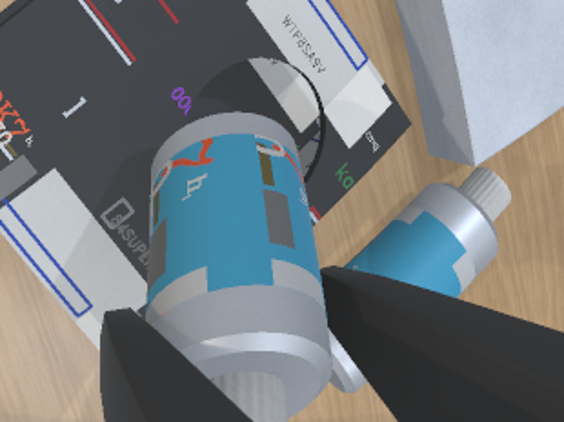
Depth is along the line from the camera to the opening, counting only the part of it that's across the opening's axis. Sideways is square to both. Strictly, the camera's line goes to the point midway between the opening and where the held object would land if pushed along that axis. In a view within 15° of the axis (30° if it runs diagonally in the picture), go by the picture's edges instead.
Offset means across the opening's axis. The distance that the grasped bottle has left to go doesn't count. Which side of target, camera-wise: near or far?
Near.
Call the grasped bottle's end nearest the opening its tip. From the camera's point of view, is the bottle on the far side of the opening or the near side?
The near side
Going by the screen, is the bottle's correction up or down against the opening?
The correction is up on the screen.
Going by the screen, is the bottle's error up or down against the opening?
The error is down on the screen.
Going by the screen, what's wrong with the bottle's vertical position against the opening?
It's low
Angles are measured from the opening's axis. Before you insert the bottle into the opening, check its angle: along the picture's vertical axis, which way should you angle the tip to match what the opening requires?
Down
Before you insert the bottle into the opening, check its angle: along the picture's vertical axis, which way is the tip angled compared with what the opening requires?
Up
